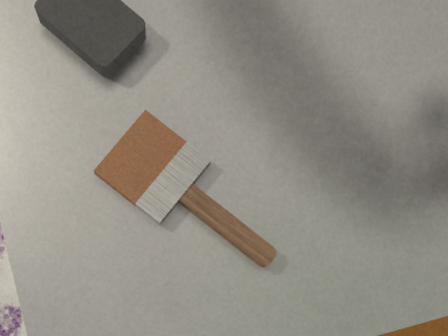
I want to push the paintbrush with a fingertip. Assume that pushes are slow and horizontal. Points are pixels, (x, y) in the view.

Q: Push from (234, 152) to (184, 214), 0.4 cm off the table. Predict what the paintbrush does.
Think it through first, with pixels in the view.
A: In the view, it goes mostly down.
The center of mass is at (176, 185).
The push's line passes right of the center of mass.
Pushing down, right of the center of mass, turns it clockwise.
Answer: It slides, and turns clockwise by about 30° (seen from above).
